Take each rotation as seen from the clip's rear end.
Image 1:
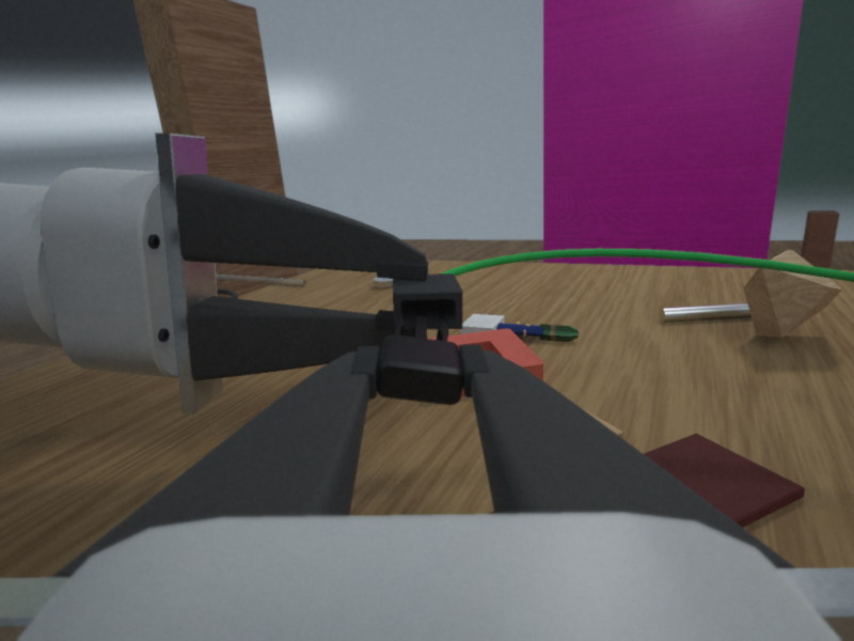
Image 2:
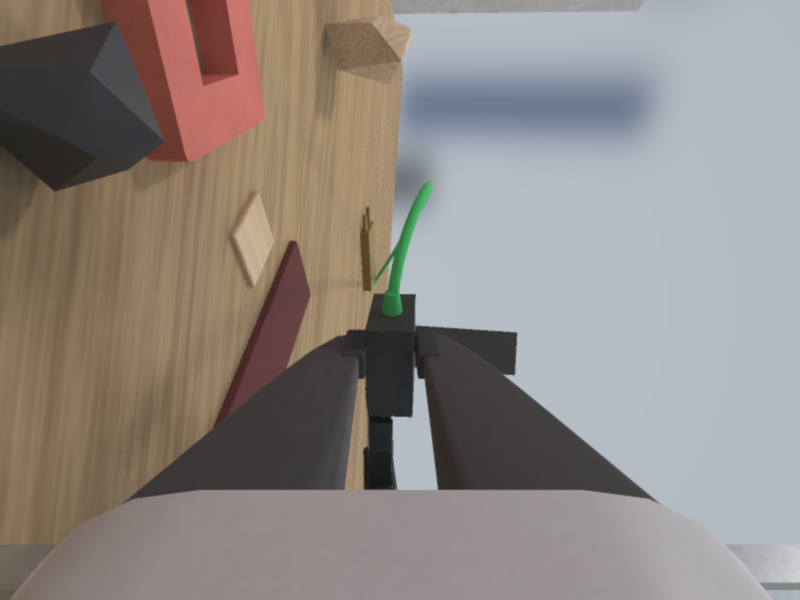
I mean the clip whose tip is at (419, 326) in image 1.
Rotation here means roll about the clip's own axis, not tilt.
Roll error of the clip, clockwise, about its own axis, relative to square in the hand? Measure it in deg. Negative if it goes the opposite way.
+8
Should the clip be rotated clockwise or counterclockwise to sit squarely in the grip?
counterclockwise
